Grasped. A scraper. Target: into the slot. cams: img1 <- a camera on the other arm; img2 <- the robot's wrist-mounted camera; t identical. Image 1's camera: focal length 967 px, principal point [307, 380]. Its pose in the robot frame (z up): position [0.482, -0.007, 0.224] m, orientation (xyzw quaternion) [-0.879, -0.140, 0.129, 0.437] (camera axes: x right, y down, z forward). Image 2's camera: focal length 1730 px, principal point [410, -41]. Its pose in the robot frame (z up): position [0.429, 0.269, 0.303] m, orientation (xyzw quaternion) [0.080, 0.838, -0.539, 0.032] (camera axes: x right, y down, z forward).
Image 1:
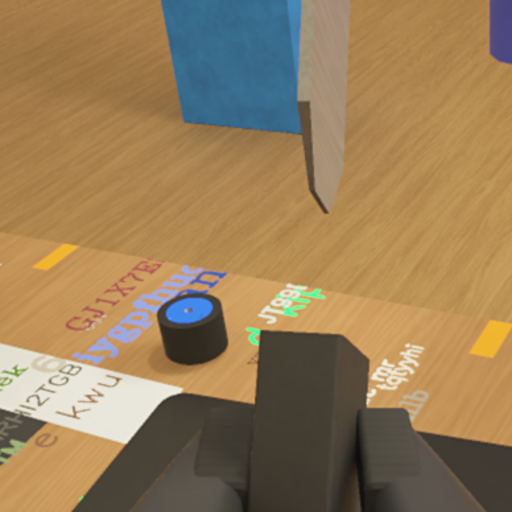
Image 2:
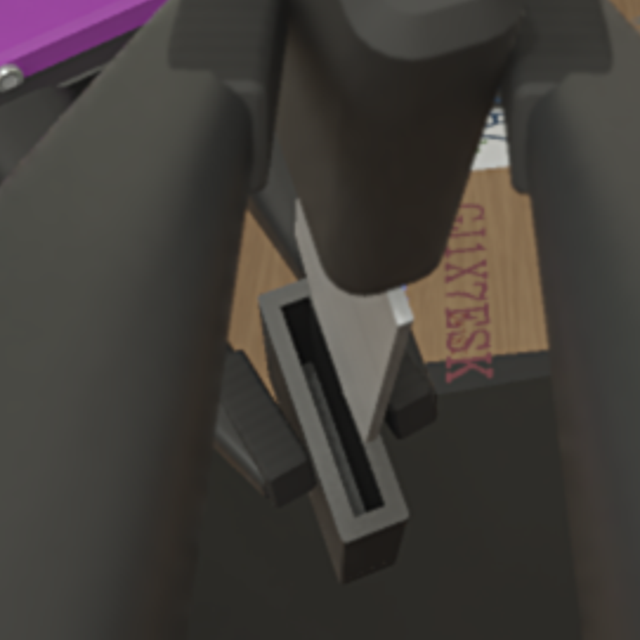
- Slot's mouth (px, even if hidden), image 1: [321, 346]
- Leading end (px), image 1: [319, 202]
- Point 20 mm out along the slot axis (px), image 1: [332, 189]
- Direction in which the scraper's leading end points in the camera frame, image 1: [-0.04, 1.00, -0.07]
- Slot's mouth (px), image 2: [331, 403]
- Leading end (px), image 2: [332, 349]
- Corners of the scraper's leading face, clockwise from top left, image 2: [315, 308], [321, 306], [350, 392], [344, 394]
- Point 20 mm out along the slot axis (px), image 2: [331, 368]
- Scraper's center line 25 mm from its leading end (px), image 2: [340, 296]
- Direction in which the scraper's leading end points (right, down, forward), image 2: [-0.08, 0.44, 0.90]
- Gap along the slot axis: 17.6 mm
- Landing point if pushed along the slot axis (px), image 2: [332, 381]
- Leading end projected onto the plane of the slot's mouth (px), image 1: [310, 344]

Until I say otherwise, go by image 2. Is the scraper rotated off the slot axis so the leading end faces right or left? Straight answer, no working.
Left

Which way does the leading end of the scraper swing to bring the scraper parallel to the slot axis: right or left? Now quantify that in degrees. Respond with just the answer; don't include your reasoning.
2° right

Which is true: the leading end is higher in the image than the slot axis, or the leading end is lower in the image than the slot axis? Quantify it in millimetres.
2.9 mm higher

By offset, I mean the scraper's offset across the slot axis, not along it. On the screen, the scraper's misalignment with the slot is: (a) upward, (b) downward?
(a) upward

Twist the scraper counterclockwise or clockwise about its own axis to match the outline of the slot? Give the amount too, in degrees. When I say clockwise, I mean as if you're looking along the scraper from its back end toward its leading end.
1° counterclockwise

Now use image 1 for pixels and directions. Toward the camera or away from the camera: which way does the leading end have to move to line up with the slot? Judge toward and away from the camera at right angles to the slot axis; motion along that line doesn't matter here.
Away

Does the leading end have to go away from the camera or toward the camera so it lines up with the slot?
Away
